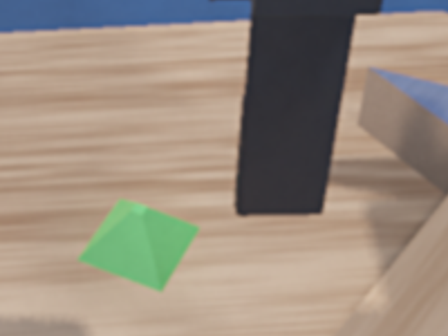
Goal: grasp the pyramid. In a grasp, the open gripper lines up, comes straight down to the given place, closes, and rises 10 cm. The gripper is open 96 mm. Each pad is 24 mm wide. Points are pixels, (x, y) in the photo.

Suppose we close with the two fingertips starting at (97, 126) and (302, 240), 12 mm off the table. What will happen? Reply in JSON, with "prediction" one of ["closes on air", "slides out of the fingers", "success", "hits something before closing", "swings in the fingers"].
{"prediction": "closes on air"}
